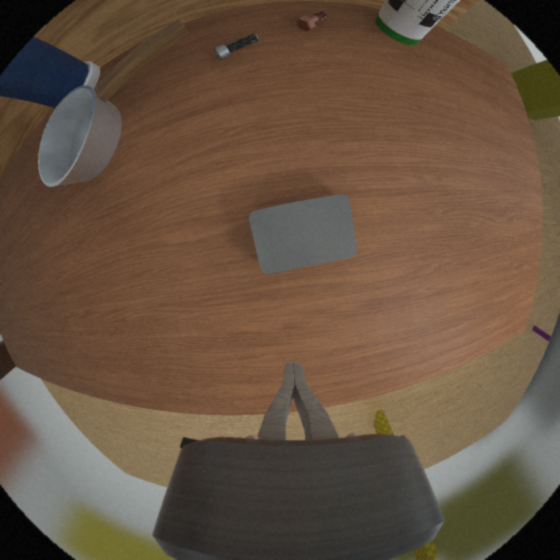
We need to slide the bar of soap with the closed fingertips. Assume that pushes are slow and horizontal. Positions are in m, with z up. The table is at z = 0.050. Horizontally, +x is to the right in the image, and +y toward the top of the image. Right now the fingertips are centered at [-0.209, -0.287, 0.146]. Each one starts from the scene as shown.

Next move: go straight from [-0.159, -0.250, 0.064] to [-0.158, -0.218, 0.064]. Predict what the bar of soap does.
It slides, and turns counterclockwise by about 20° (seen from above).

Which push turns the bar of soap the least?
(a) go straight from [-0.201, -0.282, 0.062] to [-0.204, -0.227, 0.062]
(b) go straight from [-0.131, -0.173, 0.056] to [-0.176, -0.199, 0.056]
(b)

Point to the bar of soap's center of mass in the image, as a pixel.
[303, 232]

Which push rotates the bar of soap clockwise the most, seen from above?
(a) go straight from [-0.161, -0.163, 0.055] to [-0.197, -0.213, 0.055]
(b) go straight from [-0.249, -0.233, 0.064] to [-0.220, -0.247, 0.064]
(a)

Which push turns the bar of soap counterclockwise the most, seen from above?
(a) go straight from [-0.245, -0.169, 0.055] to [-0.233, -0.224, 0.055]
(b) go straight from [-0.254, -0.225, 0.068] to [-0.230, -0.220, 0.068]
(a)

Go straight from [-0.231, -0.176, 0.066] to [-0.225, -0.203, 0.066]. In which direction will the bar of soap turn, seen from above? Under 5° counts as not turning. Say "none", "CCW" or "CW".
CCW
